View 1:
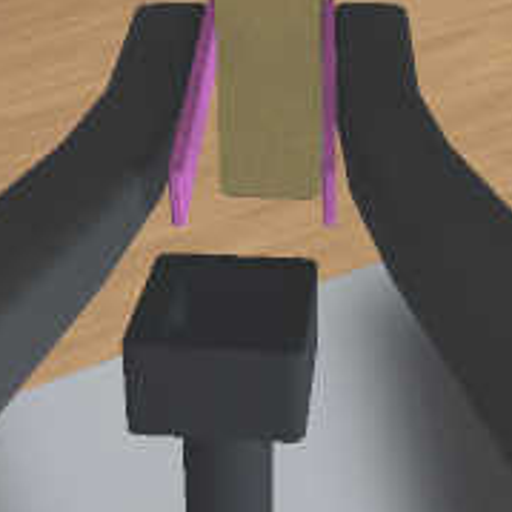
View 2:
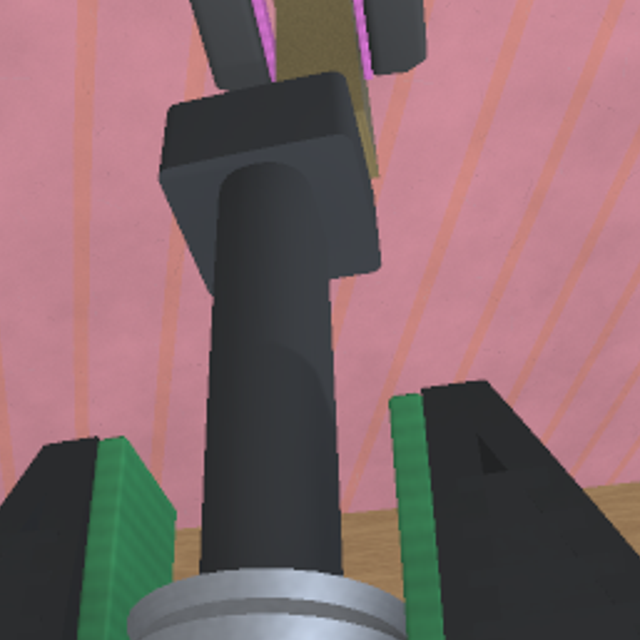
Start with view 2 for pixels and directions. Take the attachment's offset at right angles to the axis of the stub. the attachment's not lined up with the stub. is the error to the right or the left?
to the left
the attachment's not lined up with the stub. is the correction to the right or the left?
to the right
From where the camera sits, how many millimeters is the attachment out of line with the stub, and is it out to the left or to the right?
5.7 mm, to the left
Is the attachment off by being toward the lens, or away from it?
Toward the lens, 7.9 mm.
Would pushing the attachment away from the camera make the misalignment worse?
No
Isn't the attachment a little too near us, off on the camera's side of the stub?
Yes
